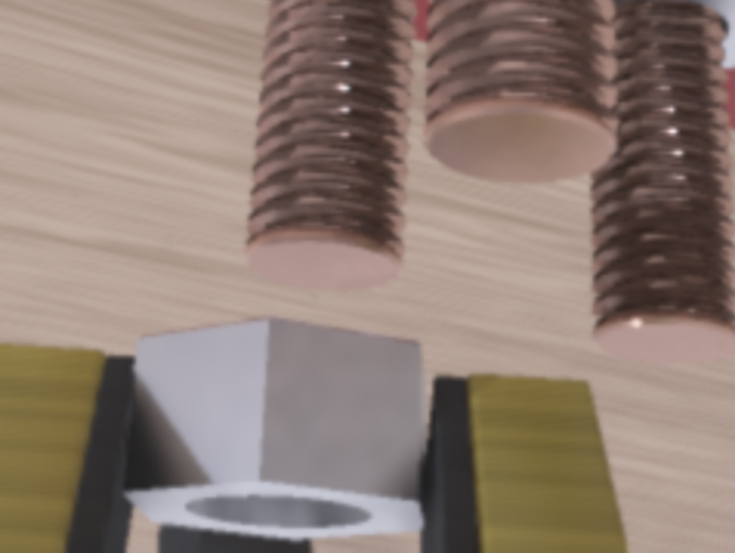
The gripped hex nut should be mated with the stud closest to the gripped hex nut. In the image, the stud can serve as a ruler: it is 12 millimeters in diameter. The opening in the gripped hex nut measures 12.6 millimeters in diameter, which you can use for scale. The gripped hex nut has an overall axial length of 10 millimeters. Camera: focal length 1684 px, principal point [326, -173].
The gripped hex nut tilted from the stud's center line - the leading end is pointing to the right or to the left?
Left
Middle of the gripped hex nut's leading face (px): [286, 357]
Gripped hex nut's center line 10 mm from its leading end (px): [278, 509]
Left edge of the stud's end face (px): [244, 260]
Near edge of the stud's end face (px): [326, 240]
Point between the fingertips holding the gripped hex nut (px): [281, 434]
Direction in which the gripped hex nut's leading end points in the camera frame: [0.04, -0.85, 0.52]
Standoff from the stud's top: 7 mm
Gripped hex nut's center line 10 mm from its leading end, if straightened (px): [274, 508]
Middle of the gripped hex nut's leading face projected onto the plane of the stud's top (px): [294, 265]
